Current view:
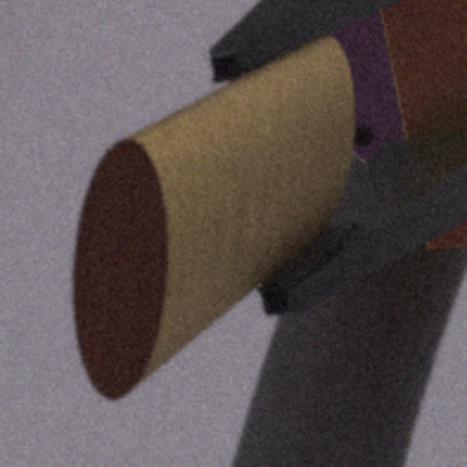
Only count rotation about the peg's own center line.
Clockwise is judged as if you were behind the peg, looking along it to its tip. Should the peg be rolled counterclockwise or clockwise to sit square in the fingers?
Clockwise
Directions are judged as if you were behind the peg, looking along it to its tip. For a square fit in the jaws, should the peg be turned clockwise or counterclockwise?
Clockwise
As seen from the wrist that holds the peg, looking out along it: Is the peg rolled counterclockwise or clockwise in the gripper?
Counterclockwise
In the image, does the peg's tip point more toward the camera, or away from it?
Toward
